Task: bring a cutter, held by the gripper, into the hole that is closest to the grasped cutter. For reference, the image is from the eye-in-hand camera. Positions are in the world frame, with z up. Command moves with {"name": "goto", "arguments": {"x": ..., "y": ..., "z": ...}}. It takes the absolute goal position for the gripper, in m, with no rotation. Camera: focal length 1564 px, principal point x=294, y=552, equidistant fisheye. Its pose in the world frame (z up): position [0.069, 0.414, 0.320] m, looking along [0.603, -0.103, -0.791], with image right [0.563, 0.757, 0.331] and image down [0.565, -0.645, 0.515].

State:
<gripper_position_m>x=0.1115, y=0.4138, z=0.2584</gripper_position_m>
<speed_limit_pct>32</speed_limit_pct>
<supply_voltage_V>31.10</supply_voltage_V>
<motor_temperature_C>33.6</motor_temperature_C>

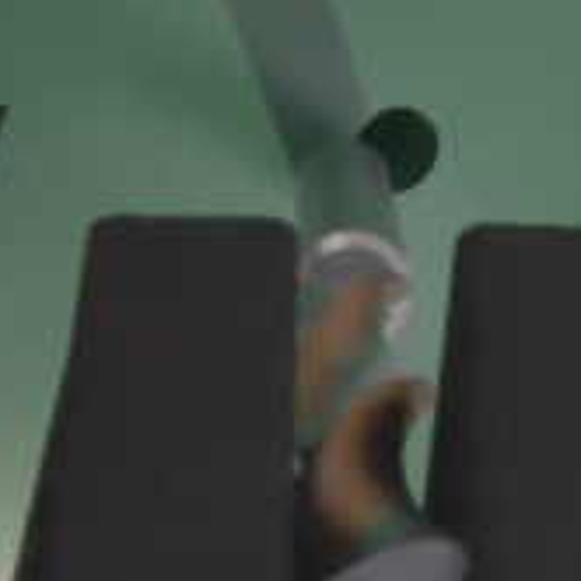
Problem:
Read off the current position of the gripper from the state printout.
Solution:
x=0.1115, y=0.4138, z=0.2584

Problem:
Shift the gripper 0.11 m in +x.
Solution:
{"name": "goto", "arguments": {"x": 0.2215, "y": 0.4138, "z": 0.2584}}
